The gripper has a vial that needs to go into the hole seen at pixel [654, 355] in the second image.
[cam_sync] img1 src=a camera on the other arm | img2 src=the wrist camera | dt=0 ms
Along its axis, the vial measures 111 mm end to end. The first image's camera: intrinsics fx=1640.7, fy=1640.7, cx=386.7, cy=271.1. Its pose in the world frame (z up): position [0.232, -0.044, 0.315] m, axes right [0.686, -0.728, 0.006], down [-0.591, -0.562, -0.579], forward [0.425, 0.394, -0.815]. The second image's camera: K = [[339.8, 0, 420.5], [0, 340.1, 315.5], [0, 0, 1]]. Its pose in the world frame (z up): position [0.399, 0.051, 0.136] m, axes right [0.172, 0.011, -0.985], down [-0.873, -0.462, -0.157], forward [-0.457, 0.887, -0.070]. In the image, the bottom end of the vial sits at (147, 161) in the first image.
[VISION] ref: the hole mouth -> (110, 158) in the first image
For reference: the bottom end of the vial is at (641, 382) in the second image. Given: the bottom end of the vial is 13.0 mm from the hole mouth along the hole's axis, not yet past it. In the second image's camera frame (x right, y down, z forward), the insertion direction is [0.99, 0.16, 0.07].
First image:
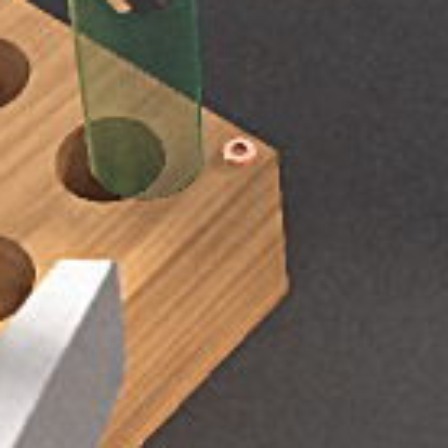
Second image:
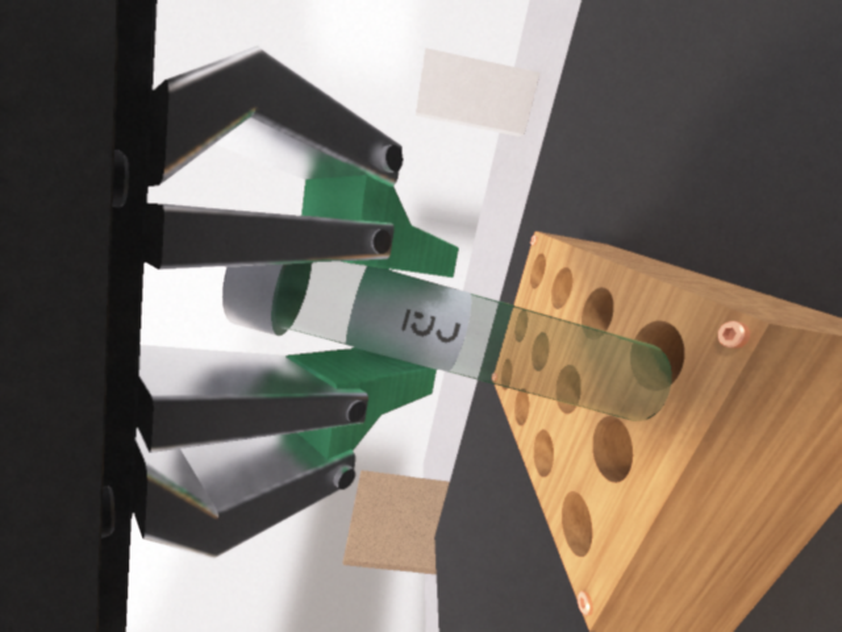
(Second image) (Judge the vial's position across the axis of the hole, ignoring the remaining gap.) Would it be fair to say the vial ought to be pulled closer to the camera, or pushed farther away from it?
pushed
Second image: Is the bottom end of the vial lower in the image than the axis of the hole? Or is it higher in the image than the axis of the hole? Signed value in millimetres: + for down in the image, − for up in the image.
+9
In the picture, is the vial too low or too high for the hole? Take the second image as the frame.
It's too low in the picture.
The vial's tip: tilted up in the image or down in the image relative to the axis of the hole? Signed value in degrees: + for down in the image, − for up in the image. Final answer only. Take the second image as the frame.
+6
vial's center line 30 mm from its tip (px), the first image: (136, 45)
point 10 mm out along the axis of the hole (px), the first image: (103, 127)
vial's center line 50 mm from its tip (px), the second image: (475, 336)
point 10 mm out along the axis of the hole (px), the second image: (625, 350)
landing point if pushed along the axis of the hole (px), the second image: (684, 389)
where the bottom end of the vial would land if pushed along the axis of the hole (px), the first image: (154, 202)
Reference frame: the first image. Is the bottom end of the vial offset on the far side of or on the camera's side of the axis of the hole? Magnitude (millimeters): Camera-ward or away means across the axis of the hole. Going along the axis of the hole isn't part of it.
camera's side, 13 mm
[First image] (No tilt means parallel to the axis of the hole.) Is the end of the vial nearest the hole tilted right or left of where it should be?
left
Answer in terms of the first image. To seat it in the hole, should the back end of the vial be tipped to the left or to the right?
left
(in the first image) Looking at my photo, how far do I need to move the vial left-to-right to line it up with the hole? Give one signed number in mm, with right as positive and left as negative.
-7 mm
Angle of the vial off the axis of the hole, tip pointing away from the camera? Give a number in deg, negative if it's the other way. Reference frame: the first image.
-5
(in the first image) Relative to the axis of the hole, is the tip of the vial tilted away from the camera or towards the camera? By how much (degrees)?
towards, 5 deg
